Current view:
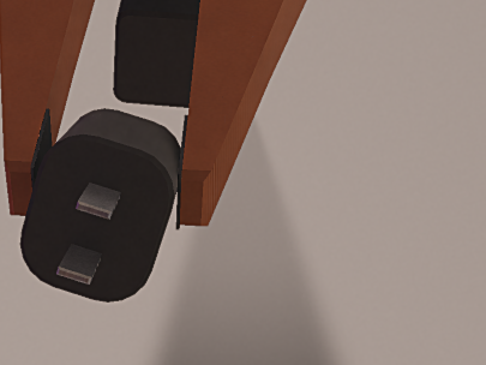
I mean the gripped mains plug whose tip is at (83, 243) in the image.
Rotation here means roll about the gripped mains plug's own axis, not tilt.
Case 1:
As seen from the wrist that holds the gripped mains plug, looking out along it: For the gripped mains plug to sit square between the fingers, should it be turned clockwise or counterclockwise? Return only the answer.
Clockwise

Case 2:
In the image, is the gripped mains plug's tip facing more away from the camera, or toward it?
Toward
